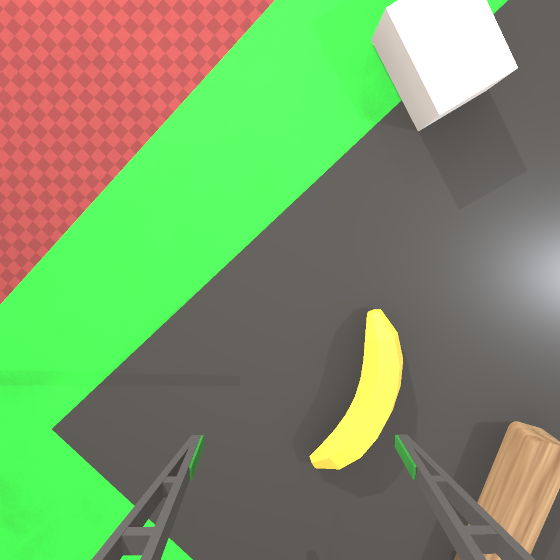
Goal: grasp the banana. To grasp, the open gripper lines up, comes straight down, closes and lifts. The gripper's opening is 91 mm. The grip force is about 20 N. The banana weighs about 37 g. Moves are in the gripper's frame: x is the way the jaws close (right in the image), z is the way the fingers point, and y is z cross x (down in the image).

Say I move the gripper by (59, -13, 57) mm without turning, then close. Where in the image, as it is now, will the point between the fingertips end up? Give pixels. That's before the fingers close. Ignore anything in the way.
(384, 368)

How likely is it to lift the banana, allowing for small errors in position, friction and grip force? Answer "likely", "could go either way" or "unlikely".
likely
